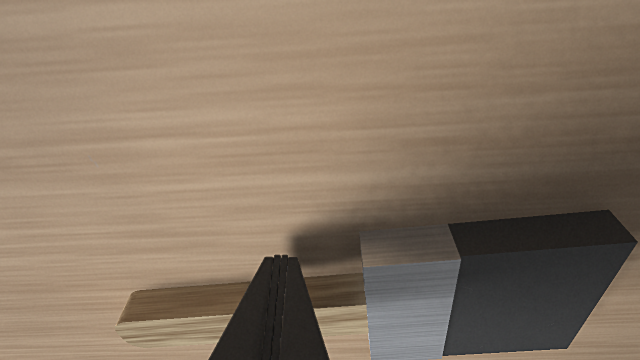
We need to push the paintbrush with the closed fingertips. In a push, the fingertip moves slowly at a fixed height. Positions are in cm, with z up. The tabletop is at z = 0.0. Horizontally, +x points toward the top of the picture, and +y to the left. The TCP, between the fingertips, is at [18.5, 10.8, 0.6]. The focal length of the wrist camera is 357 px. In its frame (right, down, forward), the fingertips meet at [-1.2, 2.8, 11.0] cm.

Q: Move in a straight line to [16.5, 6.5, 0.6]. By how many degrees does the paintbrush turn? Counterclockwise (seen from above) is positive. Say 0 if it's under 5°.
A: 0
